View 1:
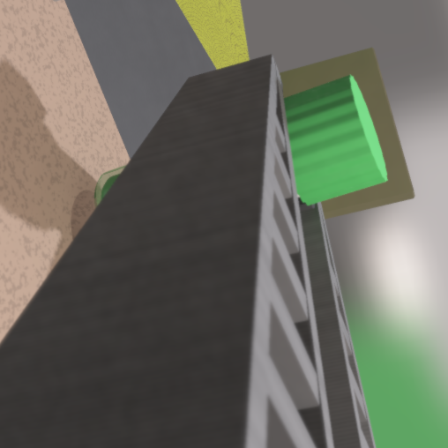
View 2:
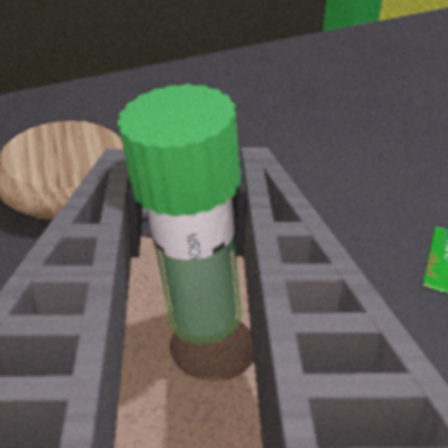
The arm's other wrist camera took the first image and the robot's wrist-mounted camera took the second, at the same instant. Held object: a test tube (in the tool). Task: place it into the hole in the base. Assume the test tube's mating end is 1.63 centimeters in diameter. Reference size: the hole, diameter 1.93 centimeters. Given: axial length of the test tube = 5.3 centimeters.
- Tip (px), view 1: [115, 211]
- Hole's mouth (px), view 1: [95, 237]
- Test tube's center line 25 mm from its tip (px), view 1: [227, 174]
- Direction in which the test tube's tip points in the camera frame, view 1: [-0.92, 0.31, 0.25]
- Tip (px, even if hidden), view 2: [205, 317]
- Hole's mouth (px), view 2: [213, 345]
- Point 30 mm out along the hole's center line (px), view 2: [216, 243]
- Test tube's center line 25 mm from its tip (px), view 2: [193, 234]
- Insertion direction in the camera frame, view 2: [0.00, 0.81, 0.58]
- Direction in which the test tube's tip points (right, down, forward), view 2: [0.11, 0.79, 0.60]
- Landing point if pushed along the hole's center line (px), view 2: [205, 329]
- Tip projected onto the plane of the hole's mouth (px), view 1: [96, 216]
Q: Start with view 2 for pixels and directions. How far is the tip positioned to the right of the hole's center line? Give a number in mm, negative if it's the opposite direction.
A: -1.8
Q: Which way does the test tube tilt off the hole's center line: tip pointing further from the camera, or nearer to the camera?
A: Further
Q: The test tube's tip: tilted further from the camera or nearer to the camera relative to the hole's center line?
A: Further
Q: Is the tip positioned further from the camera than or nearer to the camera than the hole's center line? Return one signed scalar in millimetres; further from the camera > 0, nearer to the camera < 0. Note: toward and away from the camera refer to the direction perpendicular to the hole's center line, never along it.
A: 4.4
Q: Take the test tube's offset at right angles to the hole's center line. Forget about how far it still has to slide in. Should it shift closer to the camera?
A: Yes
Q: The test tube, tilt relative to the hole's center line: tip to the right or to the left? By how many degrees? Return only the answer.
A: 6° right
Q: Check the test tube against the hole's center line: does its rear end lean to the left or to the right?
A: Left
